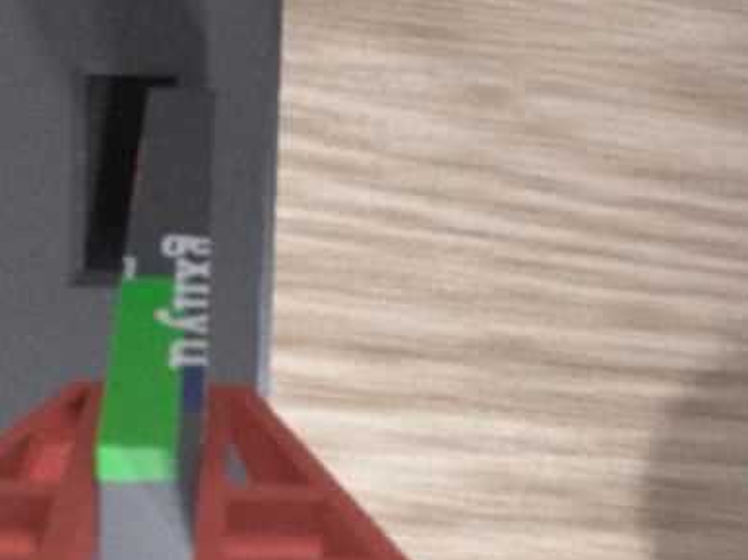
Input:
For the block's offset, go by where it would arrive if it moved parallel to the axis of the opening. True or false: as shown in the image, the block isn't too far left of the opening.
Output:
True
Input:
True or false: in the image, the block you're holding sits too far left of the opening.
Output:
False
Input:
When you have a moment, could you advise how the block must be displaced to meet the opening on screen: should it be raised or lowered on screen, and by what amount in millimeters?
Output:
Lowered, 1.7 mm
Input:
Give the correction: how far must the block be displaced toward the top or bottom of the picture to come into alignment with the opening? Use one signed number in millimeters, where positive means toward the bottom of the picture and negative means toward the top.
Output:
+1.7 mm
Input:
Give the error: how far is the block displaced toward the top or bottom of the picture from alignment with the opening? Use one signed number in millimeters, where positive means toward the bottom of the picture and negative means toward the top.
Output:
-1.7 mm
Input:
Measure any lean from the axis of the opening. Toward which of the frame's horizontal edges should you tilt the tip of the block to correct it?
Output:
Toward the bottom edge
